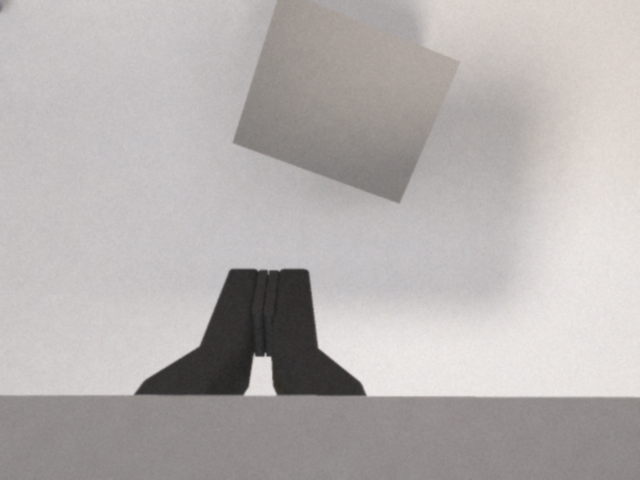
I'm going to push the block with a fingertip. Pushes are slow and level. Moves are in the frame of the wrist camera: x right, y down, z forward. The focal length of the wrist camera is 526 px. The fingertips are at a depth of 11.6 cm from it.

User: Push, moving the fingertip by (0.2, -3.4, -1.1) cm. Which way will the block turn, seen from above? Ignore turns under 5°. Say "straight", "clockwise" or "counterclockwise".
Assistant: clockwise

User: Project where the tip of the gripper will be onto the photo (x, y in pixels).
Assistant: (273, 124)
